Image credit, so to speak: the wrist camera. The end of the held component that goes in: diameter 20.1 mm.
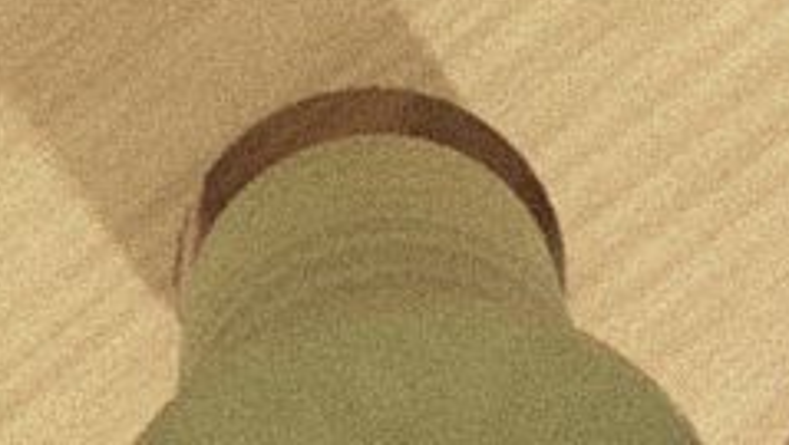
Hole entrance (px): x=371, y=279
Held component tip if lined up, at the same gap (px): x=366, y=310
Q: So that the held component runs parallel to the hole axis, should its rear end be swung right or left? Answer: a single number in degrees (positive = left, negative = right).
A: 5.6
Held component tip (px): x=372, y=316
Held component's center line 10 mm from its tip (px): x=382, y=395
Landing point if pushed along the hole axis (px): x=376, y=285
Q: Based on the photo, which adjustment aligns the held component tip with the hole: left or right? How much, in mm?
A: Left, 0.4 mm
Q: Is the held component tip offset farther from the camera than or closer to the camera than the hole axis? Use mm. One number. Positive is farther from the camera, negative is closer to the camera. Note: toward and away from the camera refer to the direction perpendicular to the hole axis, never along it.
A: 0.3
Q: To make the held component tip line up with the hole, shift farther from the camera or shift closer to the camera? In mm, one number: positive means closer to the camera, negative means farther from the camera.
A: 0.3
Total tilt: 5.6 degrees
